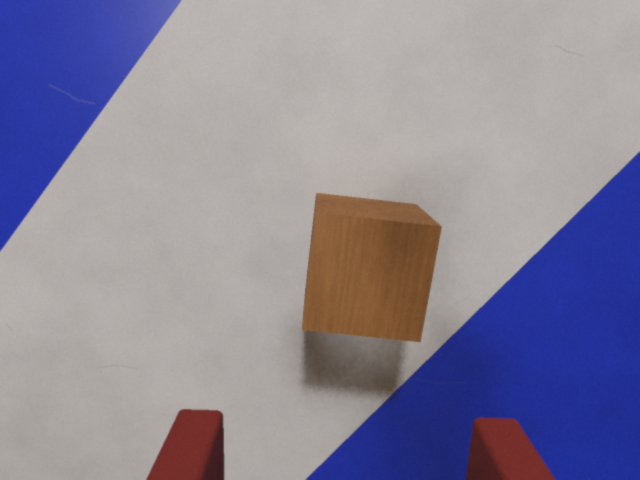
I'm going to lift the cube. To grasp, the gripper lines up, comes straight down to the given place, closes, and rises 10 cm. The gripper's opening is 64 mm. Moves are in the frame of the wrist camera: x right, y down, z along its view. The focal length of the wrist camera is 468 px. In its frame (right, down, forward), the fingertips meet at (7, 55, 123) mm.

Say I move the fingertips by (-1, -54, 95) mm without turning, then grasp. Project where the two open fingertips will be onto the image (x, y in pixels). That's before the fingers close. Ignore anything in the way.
(263, 239) and (400, 244)

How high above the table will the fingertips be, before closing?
33 mm

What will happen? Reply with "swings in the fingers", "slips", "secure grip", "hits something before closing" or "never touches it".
hits something before closing

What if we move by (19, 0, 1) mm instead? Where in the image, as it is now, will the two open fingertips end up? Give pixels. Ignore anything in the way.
(297, 442) and (537, 449)

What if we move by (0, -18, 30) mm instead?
(243, 351) and (439, 357)

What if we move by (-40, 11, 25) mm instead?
(115, 447) and (318, 452)
